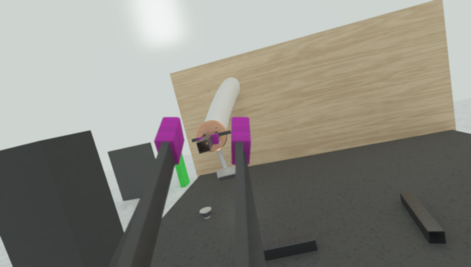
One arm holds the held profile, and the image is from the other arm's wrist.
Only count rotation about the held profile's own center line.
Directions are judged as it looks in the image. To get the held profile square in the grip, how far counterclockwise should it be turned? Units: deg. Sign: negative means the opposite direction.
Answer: -3
